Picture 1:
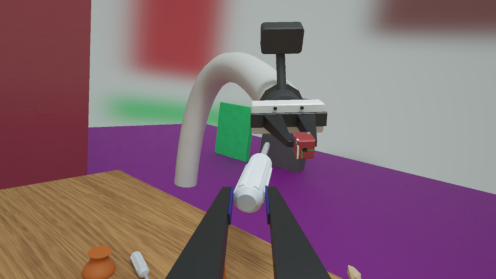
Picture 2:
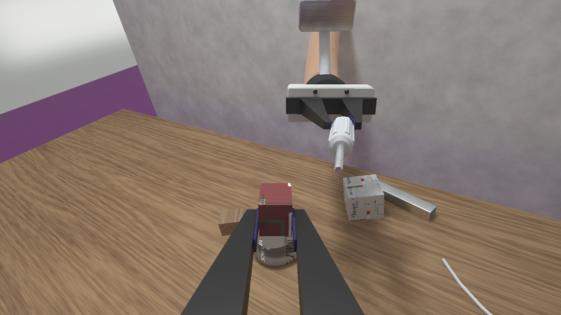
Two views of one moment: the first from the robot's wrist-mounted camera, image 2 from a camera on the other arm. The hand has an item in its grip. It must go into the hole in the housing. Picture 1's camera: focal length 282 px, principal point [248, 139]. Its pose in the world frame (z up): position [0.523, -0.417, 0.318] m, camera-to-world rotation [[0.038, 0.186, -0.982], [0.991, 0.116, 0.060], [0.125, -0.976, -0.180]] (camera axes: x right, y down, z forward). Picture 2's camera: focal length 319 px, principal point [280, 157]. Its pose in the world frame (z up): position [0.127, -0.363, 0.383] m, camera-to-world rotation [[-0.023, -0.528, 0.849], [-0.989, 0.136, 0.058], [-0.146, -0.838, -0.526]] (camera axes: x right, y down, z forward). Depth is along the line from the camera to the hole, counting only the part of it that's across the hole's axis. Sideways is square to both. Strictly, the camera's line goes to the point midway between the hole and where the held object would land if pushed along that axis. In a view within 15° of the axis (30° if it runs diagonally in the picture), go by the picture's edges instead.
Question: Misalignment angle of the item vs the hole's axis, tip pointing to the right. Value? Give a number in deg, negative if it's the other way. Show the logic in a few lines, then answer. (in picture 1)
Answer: Tip at [267, 144]
50 mm back along its center line: [258, 169]
If it were straight, that would be at [273, 169]
The difference has a component of 13.6 px to the left
At about 1.42 px/mm, that's 13.6 / 1.42 = 9.6 mm
Its rear end leans asin(9.6 / 50) = 11° that way, so its tip points to the right
Answer: 11
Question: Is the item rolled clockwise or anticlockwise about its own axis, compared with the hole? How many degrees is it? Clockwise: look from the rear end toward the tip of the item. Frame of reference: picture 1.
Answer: Can't tell exactly from this view: somewhere between 1° anticlockwise and 32° anticlockwise. A closer look or another angle would help.
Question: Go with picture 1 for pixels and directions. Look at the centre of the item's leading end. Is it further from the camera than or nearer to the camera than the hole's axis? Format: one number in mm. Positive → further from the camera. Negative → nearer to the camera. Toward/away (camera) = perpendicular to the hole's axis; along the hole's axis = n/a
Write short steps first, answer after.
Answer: Picture 1: tip at [267, 144], hole at [304, 150]
Picture 2: tip at [338, 169], hole at [277, 196]
Let g be the gap along the axis, d the offset away from picture 1's camera, and s the offset to the right in picture 1
s ≈ -29.2 mm
In picture 1 it looks -19.6 mm out along the axis: 0.42 g + 0.9 d + 0.12 s = -19.6
In picture 2 it looks 16.5 mm out along the axis: 0.5 g - 0.81 d + 0.31 s = 16.5
Solving: g = 12.6 mm, d = -23.8 mm
Answer: -23.8
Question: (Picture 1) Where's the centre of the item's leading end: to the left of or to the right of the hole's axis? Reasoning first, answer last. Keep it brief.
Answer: Tip at [267, 144], hole at [304, 150]
Gap along the axis ≈ 12.5 mm
Pushed straight in, it lands at [266, 139]
Its miss has a component of 32.1 px to the left
Scale that way ≈ 1.1 px/mm
Offset = 32.1 / 1.1 = 29.2 mm
Answer: Left
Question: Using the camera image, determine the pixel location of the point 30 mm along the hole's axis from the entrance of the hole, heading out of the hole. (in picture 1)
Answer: [312, 163]
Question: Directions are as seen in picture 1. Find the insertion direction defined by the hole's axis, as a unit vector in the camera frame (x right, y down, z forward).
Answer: [-0.02, -0.34, 0.94]
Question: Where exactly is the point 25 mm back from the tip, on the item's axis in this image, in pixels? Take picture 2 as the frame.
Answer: [339, 154]
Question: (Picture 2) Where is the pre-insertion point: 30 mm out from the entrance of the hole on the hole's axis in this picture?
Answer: [278, 173]
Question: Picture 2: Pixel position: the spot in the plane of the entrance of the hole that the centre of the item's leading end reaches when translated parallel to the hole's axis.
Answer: [342, 179]
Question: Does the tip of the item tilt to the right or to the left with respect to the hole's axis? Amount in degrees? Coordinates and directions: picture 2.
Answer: 12° left
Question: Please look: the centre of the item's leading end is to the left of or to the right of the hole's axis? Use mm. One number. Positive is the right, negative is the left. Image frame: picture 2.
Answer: 37.5
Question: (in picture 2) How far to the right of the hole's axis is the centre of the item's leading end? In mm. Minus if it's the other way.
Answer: 37.5
